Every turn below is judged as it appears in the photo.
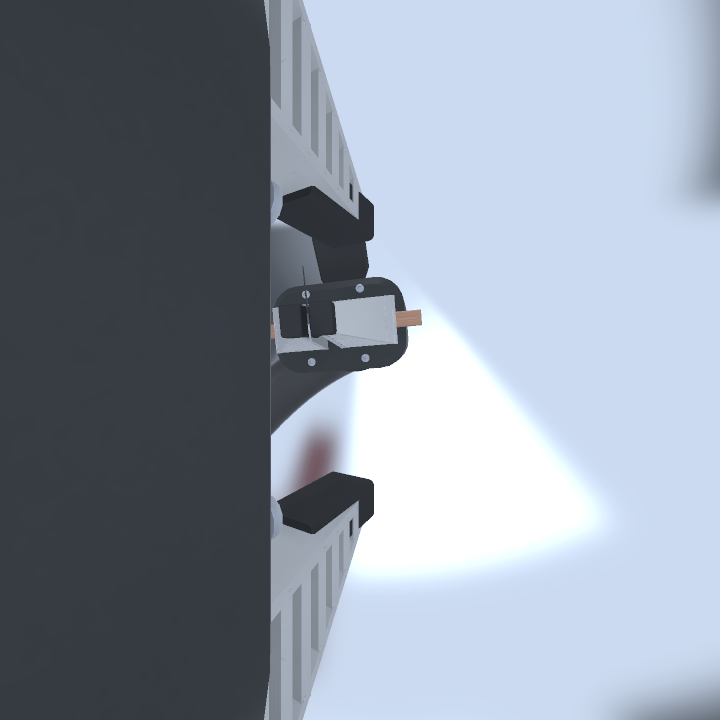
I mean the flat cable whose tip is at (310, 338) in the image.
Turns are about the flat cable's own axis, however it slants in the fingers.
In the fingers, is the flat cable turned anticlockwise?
no
